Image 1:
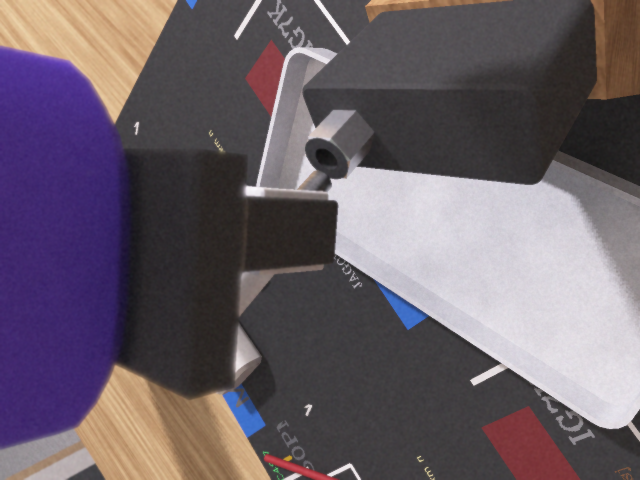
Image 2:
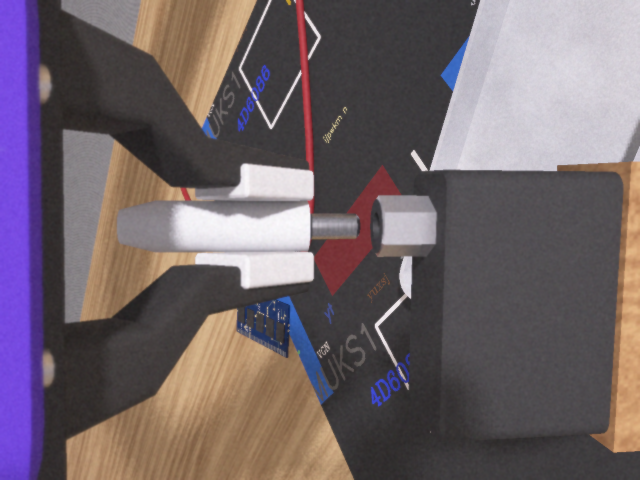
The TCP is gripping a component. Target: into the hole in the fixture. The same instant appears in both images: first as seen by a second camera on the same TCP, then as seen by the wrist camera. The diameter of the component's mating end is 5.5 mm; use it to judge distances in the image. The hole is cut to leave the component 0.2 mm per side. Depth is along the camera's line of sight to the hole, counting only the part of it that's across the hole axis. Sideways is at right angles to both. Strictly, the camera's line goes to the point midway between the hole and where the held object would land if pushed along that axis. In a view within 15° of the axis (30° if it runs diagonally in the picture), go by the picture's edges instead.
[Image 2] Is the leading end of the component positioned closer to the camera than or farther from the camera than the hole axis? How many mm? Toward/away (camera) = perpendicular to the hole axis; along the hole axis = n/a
Farther, 3 mm

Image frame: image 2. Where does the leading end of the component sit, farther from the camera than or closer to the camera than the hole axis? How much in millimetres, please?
Farther, 3 mm

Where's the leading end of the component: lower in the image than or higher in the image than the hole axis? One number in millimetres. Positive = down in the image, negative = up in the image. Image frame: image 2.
0
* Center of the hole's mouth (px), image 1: [326, 158]
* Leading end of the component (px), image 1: [323, 178]
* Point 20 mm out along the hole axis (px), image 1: [274, 216]
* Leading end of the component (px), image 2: [358, 226]
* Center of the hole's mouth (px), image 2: [376, 226]
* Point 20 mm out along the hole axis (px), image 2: [280, 226]
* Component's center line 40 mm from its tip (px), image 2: [165, 226]
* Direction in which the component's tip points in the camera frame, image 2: [0.99, 0.00, 0.13]
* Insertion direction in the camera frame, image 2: [0.99, 0.00, 0.13]
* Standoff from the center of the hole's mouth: 3 mm
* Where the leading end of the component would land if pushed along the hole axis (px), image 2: [373, 226]
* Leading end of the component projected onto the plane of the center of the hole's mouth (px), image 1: [331, 169]
